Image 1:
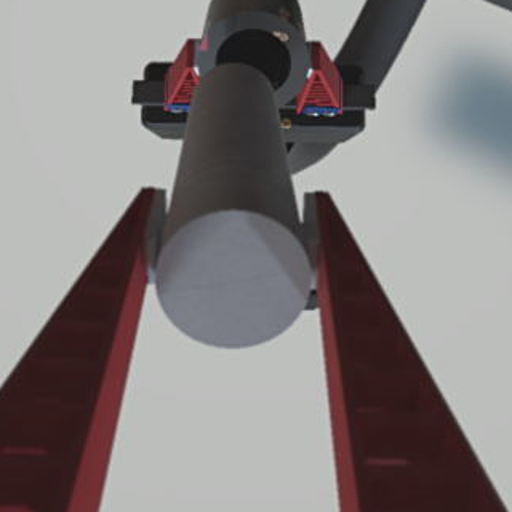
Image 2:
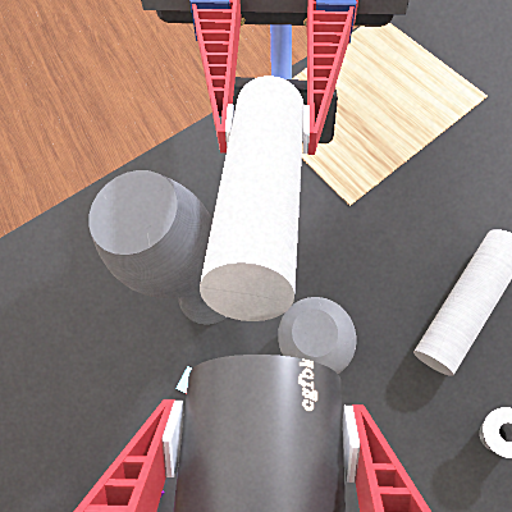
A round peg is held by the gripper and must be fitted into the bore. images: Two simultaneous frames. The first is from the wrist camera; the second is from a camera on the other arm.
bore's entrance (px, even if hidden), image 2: (264, 381)
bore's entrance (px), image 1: (253, 63)
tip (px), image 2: (247, 294)

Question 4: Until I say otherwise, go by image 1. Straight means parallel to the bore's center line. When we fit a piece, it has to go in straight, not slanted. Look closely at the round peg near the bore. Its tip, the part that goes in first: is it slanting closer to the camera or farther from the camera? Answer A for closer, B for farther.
B

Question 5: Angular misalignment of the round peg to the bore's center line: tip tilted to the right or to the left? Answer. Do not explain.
left
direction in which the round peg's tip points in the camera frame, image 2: [-0.07, 0.79, -0.61]

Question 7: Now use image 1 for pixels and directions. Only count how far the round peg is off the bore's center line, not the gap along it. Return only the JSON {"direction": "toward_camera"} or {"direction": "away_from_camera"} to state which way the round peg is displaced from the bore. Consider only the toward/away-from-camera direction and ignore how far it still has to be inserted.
{"direction": "away_from_camera"}
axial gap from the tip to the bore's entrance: 24.5 mm
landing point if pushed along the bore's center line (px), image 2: (242, 377)
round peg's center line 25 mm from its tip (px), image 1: (233, 132)
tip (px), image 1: (233, 103)
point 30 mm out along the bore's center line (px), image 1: (252, 105)
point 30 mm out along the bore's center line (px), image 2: (268, 281)
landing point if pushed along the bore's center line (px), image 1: (236, 69)
